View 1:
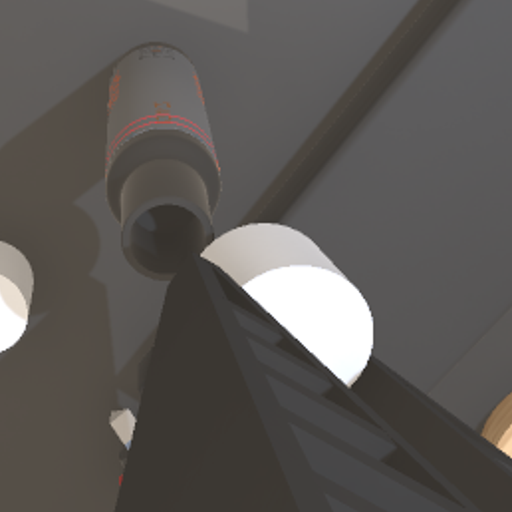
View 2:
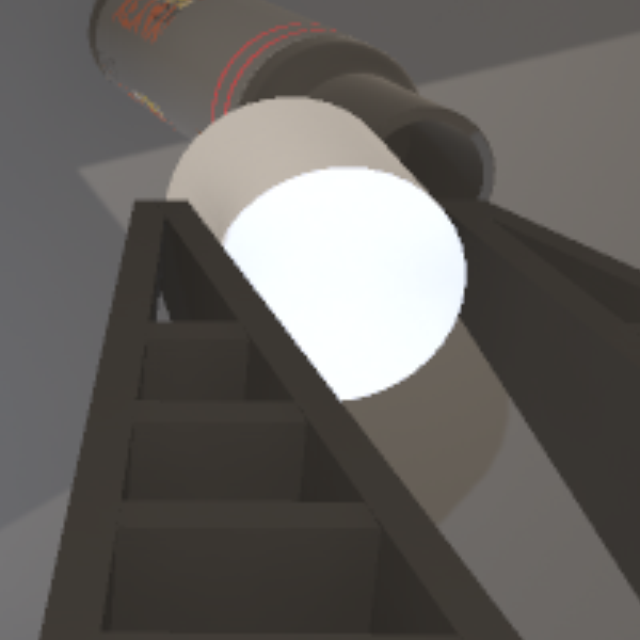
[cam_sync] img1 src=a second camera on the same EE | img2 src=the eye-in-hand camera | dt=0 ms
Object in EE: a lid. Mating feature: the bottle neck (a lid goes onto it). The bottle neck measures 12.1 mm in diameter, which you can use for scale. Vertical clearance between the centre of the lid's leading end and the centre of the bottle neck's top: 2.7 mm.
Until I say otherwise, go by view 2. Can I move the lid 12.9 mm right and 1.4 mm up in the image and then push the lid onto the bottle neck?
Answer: No. Swing the lid's rear end 5 degrees right and 7 degrees up in the image, pivoting on its leading end. Then make that move, and guide it straight on.
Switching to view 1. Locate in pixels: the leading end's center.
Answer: (257, 290)
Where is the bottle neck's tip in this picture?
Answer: (167, 239)
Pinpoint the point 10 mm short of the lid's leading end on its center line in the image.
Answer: (277, 319)
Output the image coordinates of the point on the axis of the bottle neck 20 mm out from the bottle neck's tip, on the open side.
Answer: (172, 303)
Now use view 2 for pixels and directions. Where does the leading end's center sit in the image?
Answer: (280, 205)
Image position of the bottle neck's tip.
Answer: (424, 179)
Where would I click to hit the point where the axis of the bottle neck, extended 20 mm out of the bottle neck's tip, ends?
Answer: (537, 241)
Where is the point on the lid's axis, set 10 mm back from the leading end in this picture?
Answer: (312, 252)
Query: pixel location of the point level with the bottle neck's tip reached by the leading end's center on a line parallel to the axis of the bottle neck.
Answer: (269, 197)
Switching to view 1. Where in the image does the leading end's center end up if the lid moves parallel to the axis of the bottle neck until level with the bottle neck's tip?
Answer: (255, 282)
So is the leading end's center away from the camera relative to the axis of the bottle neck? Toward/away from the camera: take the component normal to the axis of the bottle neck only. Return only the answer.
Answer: Yes
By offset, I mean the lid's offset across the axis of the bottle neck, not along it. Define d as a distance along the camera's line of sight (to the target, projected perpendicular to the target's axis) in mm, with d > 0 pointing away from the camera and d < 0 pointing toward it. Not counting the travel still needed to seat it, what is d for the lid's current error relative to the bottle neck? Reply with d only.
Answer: 8.0
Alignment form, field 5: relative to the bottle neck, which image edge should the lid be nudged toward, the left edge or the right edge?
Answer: Left edge
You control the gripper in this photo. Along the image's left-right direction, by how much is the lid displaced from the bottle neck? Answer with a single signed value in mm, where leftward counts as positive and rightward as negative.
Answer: -10.2 mm
